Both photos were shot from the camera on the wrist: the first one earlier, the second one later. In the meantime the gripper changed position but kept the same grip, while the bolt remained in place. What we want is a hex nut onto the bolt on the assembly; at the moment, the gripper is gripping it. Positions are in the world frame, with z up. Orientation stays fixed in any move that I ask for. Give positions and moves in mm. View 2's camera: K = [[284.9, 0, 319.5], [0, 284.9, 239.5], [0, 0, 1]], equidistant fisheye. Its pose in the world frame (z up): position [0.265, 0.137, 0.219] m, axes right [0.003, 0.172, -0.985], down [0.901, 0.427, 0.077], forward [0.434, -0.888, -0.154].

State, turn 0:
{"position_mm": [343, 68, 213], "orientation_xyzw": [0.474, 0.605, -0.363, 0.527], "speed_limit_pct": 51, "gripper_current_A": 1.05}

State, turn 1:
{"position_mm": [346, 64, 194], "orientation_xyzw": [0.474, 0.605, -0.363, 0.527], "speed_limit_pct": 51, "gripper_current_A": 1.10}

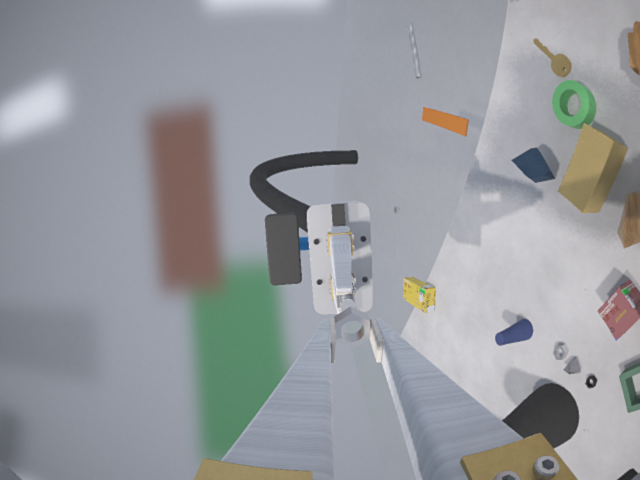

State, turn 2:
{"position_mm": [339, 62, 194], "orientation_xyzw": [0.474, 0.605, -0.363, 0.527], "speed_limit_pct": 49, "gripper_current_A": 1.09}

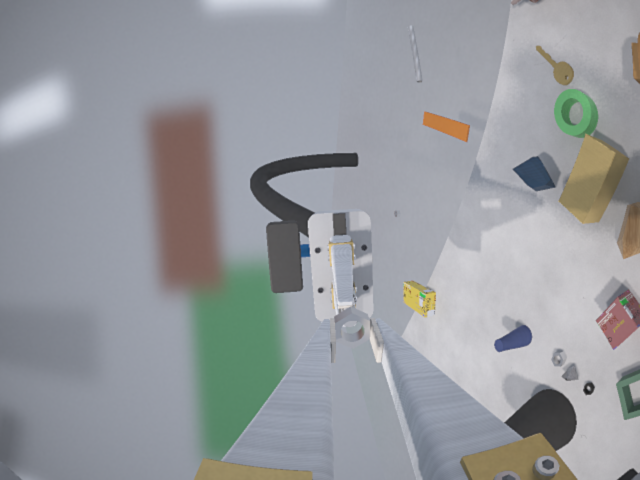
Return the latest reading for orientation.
[0.474, 0.605, -0.363, 0.527]
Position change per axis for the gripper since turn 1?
[-7, -2, 0]
